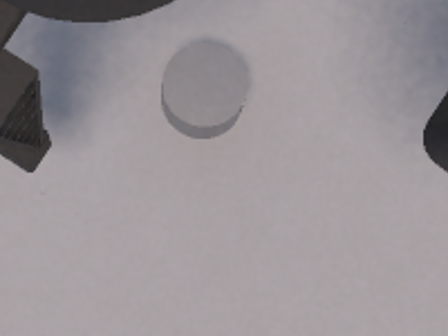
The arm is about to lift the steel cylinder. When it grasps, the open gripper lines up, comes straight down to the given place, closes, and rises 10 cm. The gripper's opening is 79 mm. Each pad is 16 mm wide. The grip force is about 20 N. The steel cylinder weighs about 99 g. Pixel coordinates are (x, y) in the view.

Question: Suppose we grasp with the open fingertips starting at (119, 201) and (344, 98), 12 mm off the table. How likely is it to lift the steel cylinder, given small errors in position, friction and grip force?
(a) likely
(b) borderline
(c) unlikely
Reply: c
